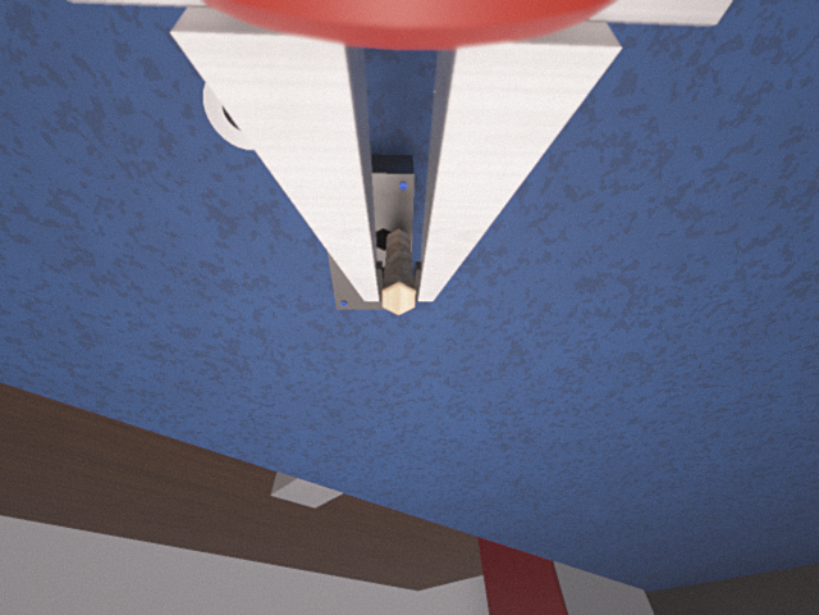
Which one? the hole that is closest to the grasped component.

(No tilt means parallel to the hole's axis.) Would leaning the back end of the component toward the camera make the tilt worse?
Yes

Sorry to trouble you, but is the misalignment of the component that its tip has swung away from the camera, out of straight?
Yes

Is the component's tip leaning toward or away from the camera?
It's leaning away from the camera.

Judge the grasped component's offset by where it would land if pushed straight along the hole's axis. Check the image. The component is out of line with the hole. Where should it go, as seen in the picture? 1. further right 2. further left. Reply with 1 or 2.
2
